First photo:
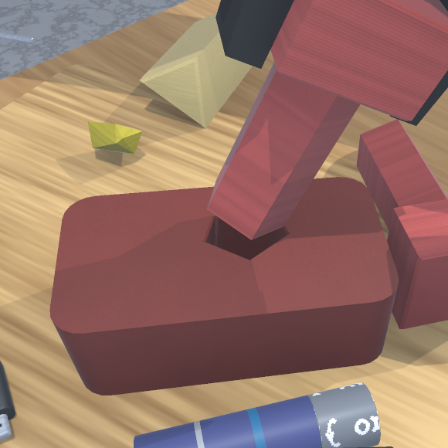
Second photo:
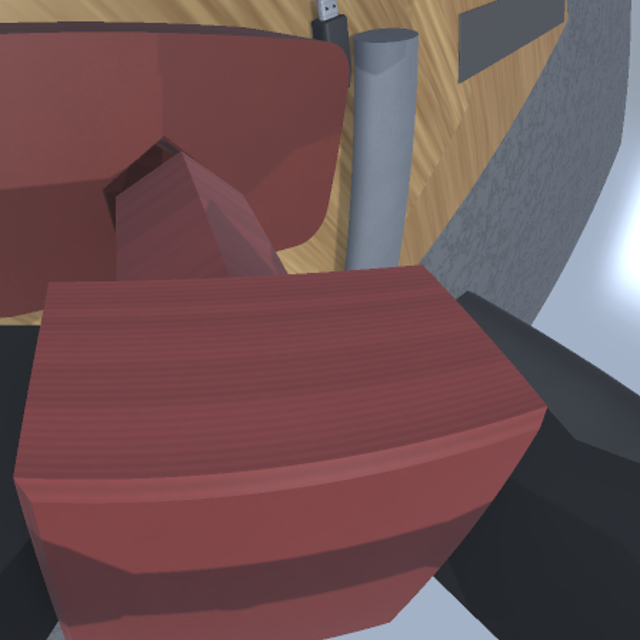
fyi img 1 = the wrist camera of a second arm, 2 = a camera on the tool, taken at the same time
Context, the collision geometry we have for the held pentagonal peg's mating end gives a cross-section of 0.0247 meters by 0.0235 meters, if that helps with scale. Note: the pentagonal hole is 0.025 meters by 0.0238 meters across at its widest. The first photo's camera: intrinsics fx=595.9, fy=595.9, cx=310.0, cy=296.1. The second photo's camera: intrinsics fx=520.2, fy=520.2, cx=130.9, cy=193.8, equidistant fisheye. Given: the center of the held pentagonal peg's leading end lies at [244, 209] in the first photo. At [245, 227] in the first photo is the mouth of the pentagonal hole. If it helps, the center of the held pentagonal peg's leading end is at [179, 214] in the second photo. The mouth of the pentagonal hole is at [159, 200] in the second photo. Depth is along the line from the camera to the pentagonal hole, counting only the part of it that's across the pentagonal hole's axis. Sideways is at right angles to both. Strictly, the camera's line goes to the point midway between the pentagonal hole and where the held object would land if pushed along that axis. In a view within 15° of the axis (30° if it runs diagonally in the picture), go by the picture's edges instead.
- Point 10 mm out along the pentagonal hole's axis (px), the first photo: [243, 203]
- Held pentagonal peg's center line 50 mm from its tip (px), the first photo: [324, 64]
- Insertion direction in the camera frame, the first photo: [-0.04, 0.63, 0.78]
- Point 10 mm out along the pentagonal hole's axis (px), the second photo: [186, 218]
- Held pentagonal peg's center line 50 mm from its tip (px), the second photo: [228, 399]
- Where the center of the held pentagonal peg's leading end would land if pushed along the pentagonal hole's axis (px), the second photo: [159, 200]
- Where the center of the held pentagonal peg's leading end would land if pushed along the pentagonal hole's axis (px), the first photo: [245, 227]
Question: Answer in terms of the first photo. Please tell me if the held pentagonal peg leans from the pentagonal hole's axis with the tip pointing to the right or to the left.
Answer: Left
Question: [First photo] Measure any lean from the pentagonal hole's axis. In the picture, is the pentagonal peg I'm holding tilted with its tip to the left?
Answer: Yes
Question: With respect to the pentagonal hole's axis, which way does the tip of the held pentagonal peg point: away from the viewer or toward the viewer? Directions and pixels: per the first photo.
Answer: Toward
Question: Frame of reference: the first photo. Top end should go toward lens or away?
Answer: toward
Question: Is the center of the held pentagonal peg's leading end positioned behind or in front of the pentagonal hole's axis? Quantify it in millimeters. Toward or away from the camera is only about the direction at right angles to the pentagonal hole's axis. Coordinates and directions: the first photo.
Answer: 0.0 mm
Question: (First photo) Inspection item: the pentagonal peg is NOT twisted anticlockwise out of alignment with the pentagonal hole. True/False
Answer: False
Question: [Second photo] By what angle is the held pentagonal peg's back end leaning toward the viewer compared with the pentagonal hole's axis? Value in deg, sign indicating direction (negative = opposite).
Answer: 21
